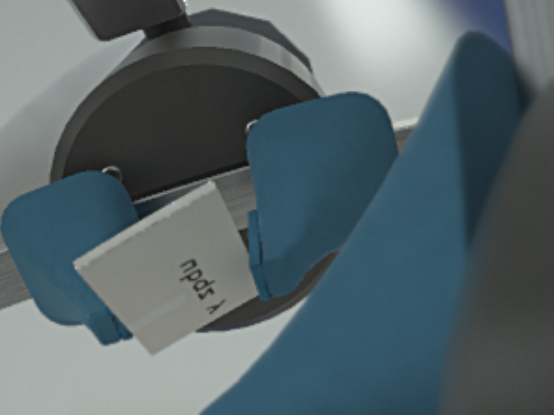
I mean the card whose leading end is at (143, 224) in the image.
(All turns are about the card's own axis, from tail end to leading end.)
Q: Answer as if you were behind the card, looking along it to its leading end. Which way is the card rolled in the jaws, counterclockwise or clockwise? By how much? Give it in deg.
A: Clockwise, 16.6 deg

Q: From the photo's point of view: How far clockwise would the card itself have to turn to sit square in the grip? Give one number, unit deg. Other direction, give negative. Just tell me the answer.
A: 16.6

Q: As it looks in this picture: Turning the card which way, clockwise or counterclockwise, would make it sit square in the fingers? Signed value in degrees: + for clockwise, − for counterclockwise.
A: 16.6
